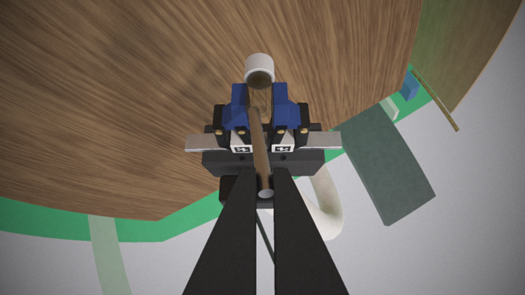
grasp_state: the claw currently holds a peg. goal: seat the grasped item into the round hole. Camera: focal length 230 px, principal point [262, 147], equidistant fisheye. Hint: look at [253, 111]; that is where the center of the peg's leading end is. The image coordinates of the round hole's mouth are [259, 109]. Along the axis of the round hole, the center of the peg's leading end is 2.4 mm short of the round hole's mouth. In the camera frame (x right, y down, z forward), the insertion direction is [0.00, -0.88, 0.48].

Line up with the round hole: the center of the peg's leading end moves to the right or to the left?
right

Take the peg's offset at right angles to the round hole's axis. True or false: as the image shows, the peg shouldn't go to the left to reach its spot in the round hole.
True
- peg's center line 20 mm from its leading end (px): [257, 138]
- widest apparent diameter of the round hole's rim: 14 px
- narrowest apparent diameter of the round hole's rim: 9 px

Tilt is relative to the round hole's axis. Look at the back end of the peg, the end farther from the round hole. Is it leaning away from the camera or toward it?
Toward it

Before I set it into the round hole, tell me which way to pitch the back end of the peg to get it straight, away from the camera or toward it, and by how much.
Away from the camera by 16°

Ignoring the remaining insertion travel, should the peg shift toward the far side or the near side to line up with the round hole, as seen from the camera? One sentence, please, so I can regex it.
It should shift toward the far side.

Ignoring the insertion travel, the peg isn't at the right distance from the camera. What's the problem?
It's too close to the camera.
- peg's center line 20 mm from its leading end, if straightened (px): [252, 146]
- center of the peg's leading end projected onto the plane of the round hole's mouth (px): [253, 107]
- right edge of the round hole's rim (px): [266, 110]
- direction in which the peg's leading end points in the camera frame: [-0.12, -0.71, 0.70]

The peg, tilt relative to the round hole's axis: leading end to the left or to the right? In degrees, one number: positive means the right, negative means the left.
-6
